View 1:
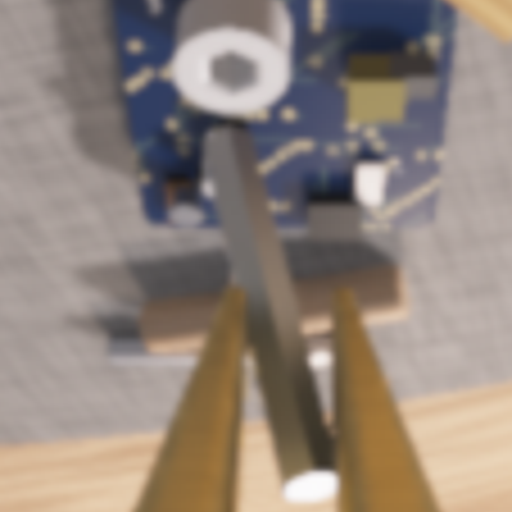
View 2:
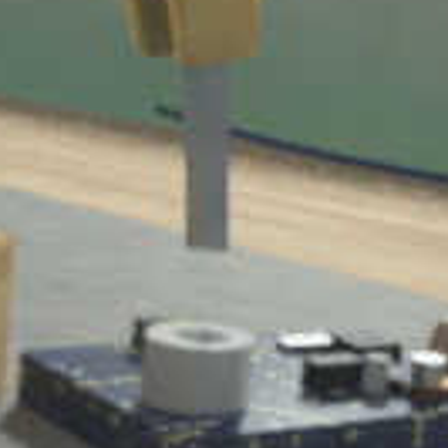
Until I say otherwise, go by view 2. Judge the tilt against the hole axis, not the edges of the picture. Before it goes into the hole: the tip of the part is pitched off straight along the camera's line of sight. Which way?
Toward the lens
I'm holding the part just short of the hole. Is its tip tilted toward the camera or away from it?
Toward the camera.
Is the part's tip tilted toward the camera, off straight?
Yes.
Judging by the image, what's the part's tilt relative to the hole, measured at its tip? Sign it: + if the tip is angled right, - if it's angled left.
6°
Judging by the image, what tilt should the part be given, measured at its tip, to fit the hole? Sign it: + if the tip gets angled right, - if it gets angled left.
-6°
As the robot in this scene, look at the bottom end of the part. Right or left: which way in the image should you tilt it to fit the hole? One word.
left
